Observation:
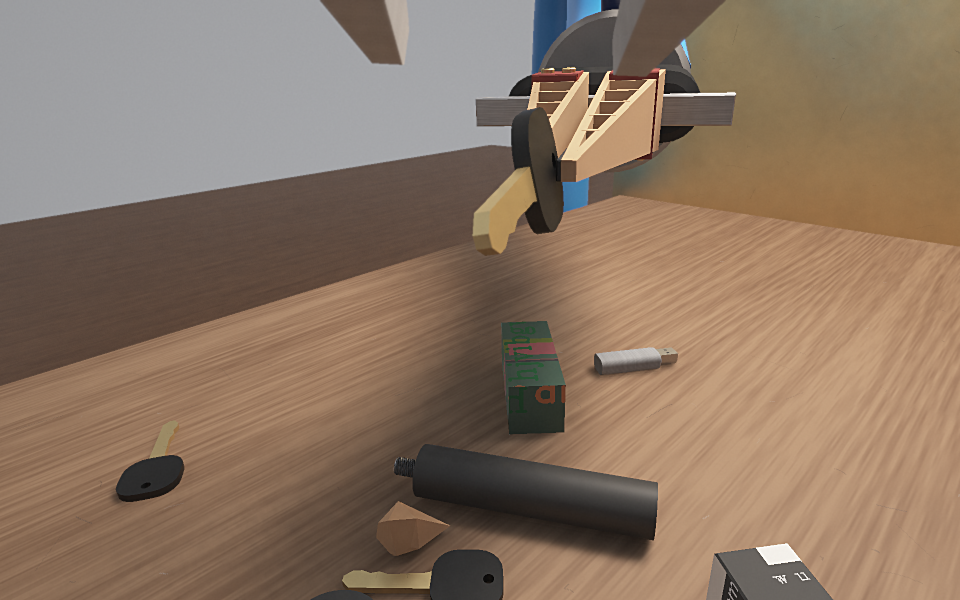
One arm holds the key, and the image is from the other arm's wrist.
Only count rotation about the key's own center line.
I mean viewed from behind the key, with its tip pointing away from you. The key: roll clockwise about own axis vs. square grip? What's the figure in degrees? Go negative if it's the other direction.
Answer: 11.6

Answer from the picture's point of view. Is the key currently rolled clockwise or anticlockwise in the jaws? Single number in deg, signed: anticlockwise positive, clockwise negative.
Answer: 11.6
